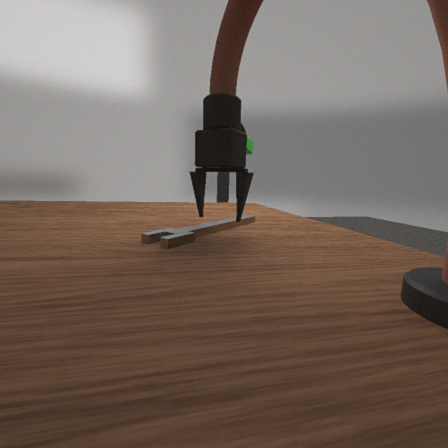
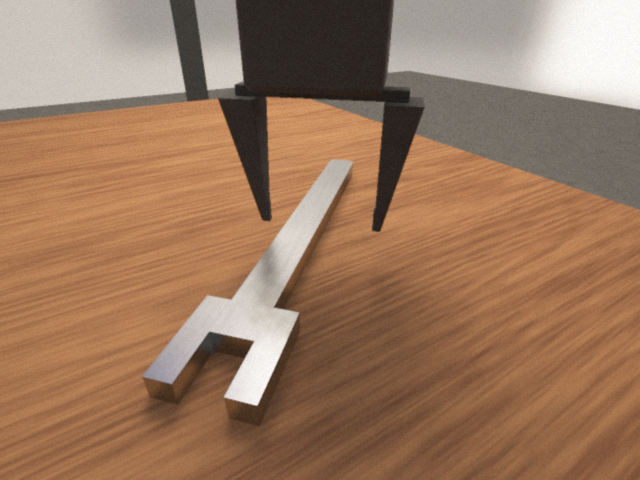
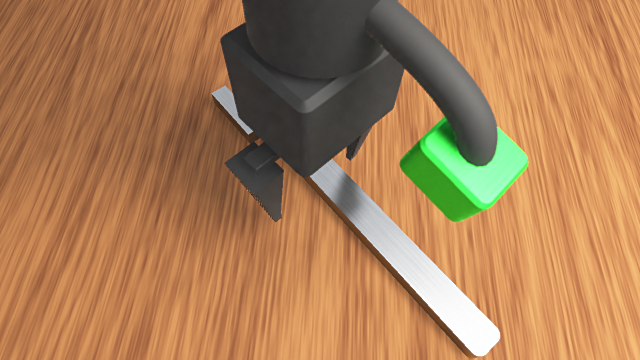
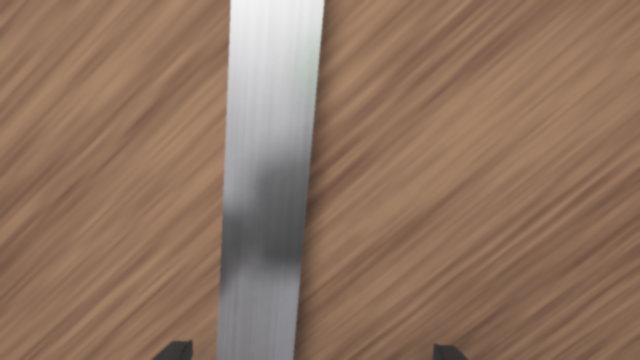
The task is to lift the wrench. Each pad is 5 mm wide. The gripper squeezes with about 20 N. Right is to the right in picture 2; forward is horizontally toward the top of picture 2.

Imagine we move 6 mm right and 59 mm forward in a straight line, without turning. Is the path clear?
Yes
